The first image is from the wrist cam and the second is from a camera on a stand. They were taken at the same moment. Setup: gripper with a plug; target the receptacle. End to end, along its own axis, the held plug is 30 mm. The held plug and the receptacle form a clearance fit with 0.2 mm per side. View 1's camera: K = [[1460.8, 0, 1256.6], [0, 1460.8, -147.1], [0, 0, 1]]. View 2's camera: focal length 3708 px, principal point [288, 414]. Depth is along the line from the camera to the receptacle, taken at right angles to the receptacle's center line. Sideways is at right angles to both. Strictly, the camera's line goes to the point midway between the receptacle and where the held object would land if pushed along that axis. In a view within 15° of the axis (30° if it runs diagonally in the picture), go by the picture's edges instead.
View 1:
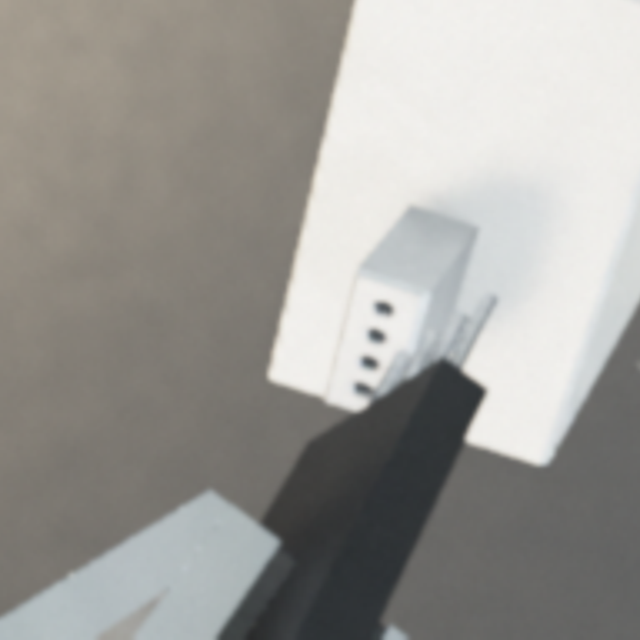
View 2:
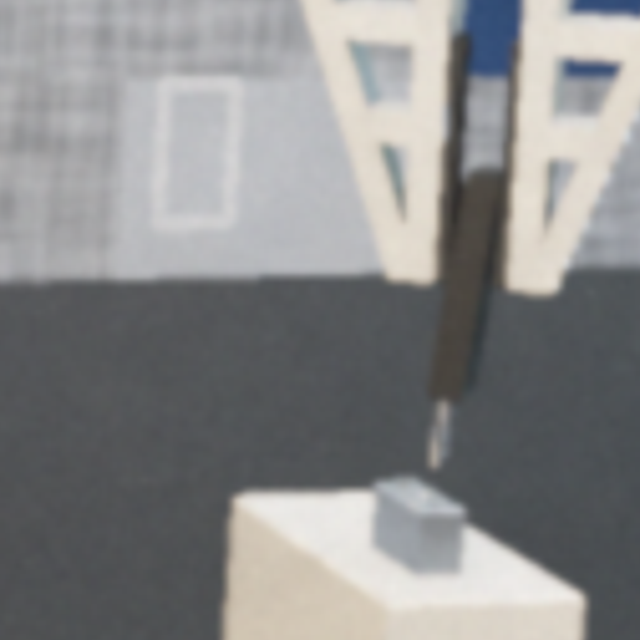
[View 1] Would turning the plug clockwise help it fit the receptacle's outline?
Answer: No.
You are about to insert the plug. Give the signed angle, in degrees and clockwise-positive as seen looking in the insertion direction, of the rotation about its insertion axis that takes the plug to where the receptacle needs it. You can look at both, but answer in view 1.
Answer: -31°
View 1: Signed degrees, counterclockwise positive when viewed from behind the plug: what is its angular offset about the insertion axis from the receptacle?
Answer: -31
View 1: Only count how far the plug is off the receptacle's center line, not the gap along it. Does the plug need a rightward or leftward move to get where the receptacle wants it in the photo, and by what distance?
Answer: Leftward, 2.8 mm
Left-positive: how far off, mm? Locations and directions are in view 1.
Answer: -2.8 mm
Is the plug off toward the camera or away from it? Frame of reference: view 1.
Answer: toward
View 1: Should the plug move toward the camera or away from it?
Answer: away
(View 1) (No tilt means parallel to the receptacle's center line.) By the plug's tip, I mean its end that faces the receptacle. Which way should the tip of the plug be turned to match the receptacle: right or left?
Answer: Right
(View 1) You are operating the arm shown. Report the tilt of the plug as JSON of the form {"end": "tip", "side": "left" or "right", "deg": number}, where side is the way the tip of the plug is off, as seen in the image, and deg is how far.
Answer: {"end": "tip", "side": "left", "deg": 6}
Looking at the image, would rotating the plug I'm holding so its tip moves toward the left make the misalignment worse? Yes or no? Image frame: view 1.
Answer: Yes
